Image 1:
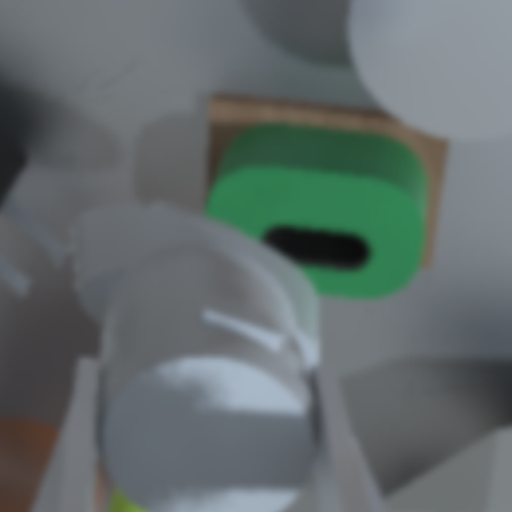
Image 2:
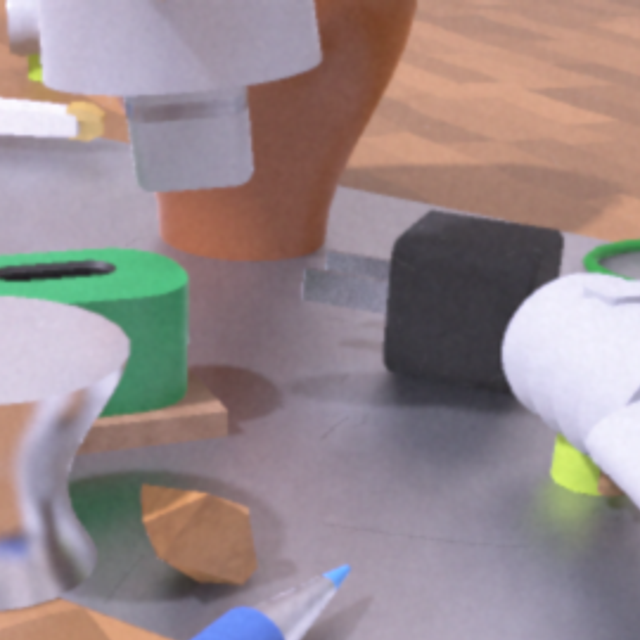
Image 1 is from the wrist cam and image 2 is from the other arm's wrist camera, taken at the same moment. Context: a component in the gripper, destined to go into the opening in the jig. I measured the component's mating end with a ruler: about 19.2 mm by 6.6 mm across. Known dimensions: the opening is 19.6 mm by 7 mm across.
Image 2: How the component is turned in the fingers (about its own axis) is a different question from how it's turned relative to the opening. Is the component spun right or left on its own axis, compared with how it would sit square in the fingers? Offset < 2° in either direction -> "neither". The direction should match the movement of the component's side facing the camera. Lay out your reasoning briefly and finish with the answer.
Across its tip, its midline runs from x=139, y=184 to x=249, y=175
Square in the fingers, that would run from x=142, y=192 to x=246, y=167
So it's rolled about 18° left
Final answer: left

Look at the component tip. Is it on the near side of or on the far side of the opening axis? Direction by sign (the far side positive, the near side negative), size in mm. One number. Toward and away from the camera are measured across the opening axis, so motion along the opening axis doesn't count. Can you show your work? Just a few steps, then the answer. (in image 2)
Image 2: tip at x=194, y=179, opening at x=54, y=270
Image 1: tip at x=193, y=229, opening at x=315, y=248
Let g be the gap along the axis, d the offset away from image 2's camera, and s the offset to the right in image 2
s ≈ 23.5 mm
In image 2 it looks 14.5 mm out along the axis: 0.95 g + 0.31 d - 0.02 s = 14.5
In image 1 it looks 0.6 mm out along the axis: 0.5 g + 0.85 d - 0.17 s = 0.6
Solving: g = 17.3 mm, d = -4.8 mm
Final answer: -4.8

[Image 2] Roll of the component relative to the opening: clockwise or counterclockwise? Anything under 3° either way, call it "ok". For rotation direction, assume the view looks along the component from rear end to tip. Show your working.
Across its tip, its midline runs from x=139, y=184 to x=249, y=175
Matched to the opening, that would run from x=142, y=192 to x=246, y=167
So it's rolled about 18° clockwise
Final answer: clockwise

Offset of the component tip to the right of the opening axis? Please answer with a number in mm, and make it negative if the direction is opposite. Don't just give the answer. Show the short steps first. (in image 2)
Tip at x=194, y=179, opening at x=54, y=270
Gap along the axis ≈ 17.1 mm
Pushed straight in, it lands at x=193, y=281
Its miss has a component of 139.4 px right
Scale that way ≈ 5.94 px/mm
Offset = 139.4 / 5.94 = 23.5 mm
Final answer: 23.5

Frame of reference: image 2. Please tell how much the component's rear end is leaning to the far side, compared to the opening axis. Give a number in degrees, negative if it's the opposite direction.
-14

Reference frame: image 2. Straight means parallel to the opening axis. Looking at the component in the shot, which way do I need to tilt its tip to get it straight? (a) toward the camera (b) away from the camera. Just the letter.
a

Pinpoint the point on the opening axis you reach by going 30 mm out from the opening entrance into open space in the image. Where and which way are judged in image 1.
x=299, y=333

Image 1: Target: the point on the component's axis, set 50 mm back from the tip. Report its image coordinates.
x=201, y=339

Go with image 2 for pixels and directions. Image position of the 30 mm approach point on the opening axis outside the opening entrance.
x=47, y=87

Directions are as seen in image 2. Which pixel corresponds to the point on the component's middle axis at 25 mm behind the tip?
x=178, y=28

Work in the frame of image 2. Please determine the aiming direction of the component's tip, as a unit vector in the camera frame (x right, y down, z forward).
[0.05, 0.71, 0.71]

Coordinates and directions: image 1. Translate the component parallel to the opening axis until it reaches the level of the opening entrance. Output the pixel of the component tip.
x=208, y=186
